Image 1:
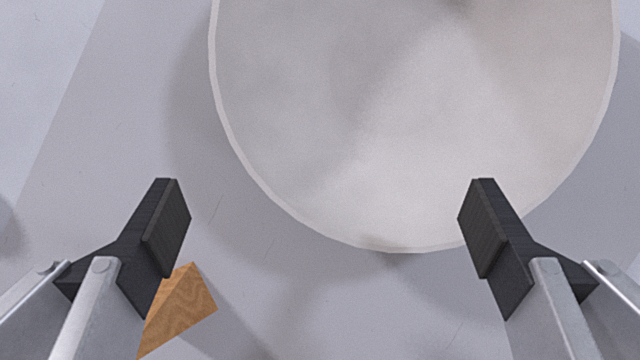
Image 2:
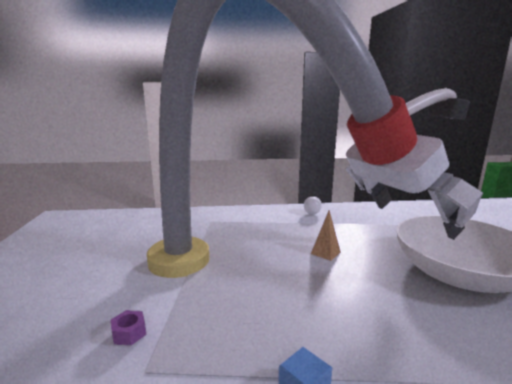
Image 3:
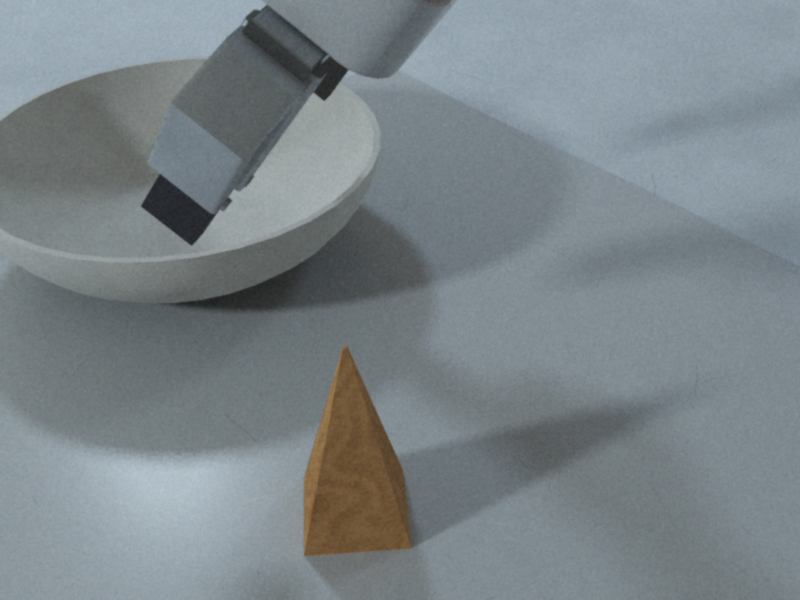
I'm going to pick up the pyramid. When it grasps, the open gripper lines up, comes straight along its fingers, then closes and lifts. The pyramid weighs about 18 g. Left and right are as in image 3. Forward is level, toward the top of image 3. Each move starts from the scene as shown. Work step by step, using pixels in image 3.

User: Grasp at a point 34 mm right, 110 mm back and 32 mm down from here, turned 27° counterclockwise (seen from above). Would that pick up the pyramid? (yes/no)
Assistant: Open fingertips: (316, 306) and (340, 532)
Their height above the table: 47 mm
Way in: clear.
The fingers overlap it by 24 mm from their tips.
Width at the pads: 15 mm
Once gripped, the pads press on it about 15° from head-on.
Weight: about 18 g
Center of mass: (353, 472)
The pads can hold that.
Answer: yes

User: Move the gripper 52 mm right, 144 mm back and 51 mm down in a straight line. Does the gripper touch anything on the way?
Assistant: Path of the gripper's tip: (246, 143) to (385, 529)
Height above the table: 80 mm to 29 mm
Nothing is in the way.
Answer: No.

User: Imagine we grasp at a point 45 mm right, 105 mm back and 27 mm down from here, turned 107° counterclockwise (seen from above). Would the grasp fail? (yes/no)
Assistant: Open fingertips: (197, 377) and (526, 385)
Their height above the table: 53 mm
Way in: clear.
The fingers overlap it by 9 mm from their tips.
Width at the pads: 9 mm
Once gripped, the pads press on it about 20° from head-on.
Weight: about 18 g
Center of mass: (353, 472)
The pads can hold that.
Answer: no
